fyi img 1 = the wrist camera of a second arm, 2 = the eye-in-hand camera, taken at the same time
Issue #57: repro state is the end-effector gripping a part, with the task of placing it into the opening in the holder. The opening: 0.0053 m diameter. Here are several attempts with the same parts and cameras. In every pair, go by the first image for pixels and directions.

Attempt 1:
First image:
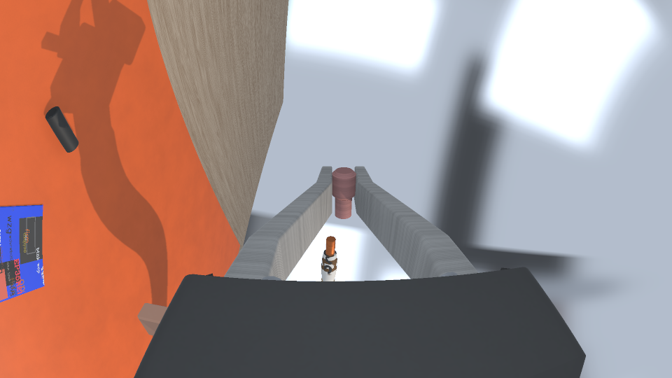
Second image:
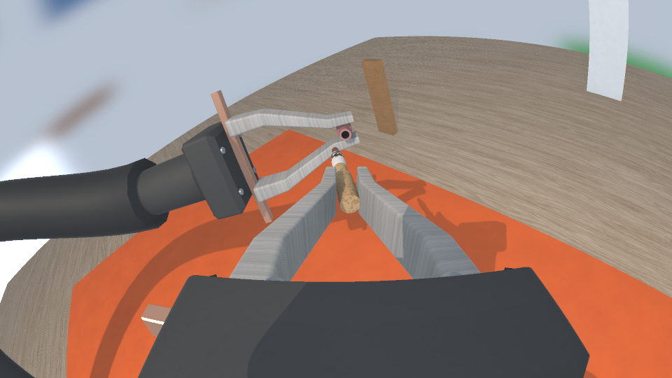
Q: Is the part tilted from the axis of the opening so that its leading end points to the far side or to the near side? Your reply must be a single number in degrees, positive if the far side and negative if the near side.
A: -4
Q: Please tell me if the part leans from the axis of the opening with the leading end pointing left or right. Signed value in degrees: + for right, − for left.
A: 3
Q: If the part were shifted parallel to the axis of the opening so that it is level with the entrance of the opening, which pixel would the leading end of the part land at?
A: (331, 224)

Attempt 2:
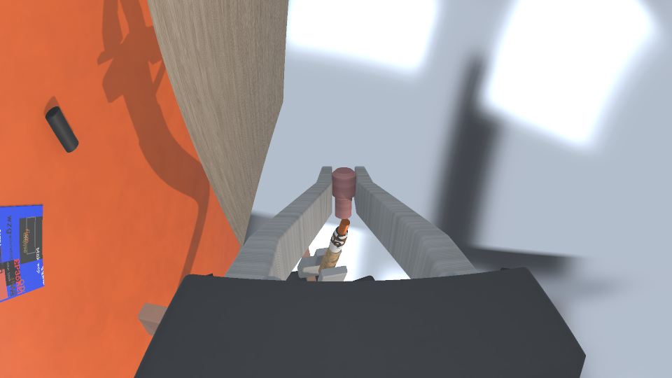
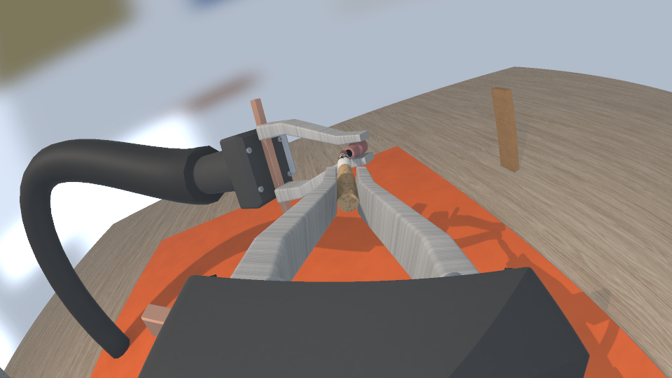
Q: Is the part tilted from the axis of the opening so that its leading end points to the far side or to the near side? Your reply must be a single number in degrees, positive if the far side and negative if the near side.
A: -25
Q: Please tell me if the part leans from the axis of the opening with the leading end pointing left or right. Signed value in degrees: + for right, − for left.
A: 11
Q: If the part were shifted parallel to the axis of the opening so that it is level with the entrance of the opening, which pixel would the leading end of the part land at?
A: (345, 217)

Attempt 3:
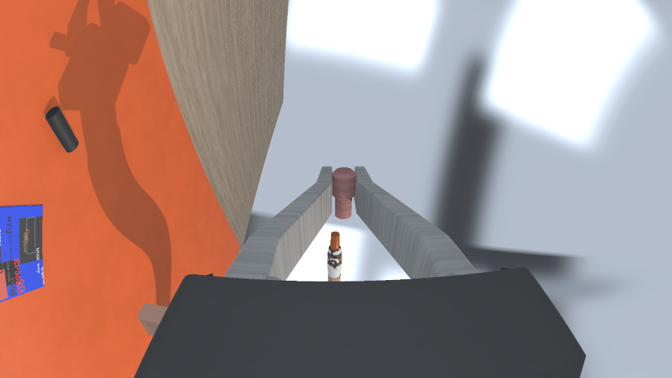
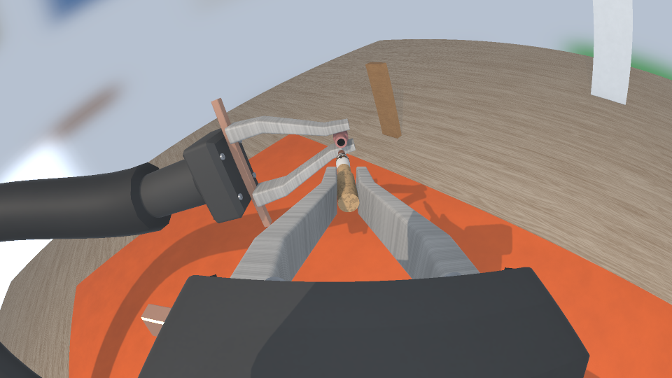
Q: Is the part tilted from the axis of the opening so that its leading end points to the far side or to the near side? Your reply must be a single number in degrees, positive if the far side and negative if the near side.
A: -1
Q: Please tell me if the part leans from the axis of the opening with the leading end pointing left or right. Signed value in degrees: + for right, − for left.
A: 1
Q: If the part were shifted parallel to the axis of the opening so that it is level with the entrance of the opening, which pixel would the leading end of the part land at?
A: (335, 215)

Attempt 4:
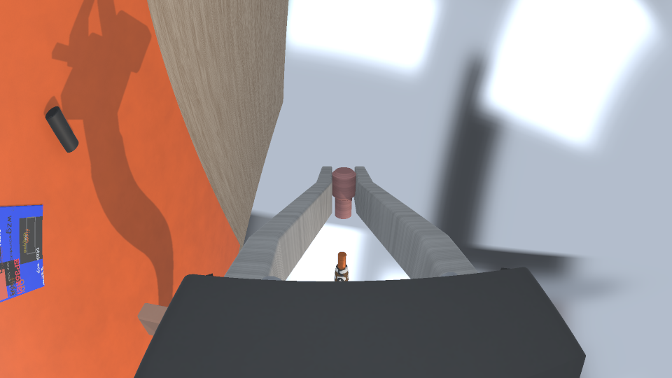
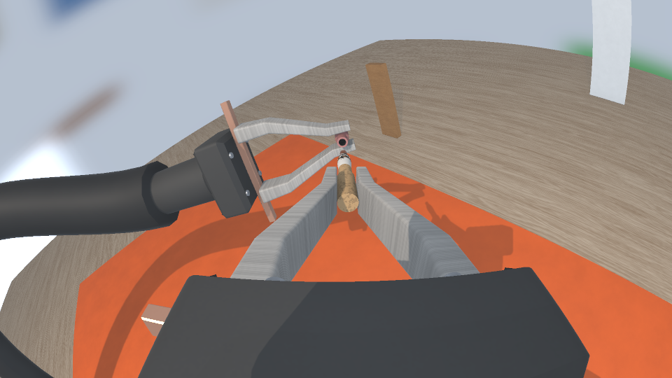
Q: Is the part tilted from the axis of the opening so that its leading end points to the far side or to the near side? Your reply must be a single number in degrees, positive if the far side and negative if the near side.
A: 0
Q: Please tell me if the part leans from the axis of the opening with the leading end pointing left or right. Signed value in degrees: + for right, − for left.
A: 0
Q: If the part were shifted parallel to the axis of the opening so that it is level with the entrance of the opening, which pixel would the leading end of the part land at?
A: (343, 214)

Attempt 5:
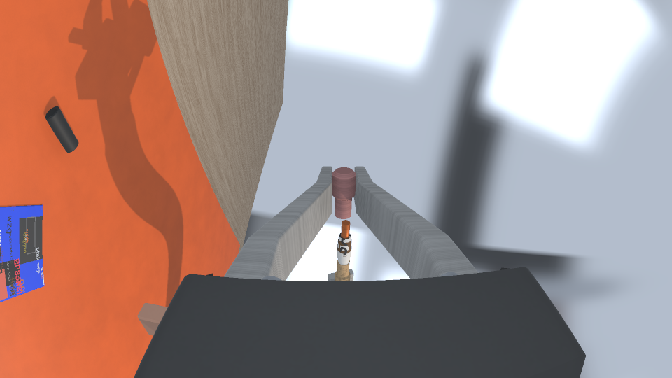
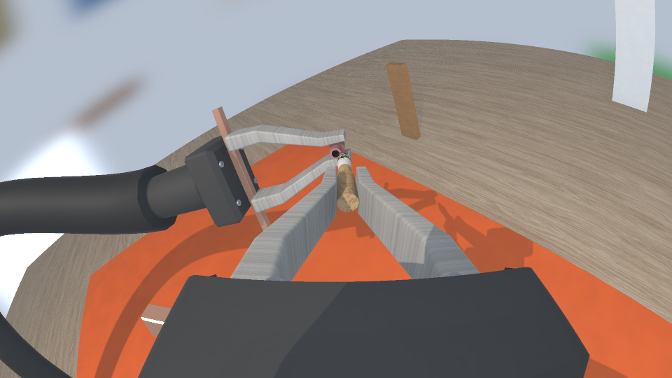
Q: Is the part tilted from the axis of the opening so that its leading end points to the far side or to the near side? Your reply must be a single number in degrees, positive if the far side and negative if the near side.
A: -4
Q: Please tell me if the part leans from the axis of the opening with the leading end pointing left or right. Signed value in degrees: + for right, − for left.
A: 1
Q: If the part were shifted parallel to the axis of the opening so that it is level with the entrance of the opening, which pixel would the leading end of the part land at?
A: (346, 207)
